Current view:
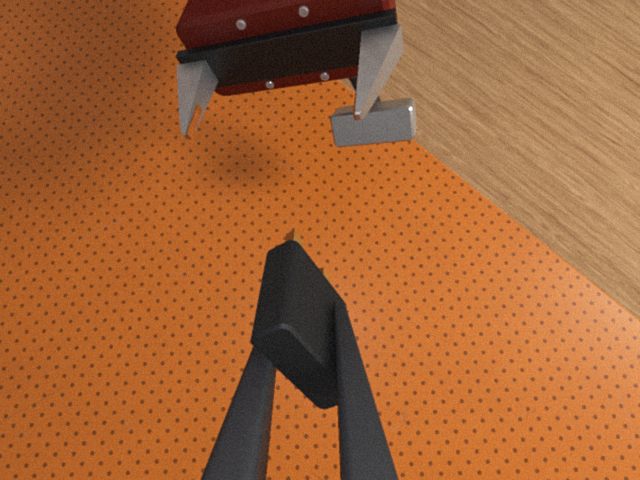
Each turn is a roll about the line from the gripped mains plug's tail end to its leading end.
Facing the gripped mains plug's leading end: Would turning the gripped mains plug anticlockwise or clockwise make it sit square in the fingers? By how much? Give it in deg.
30° anticlockwise
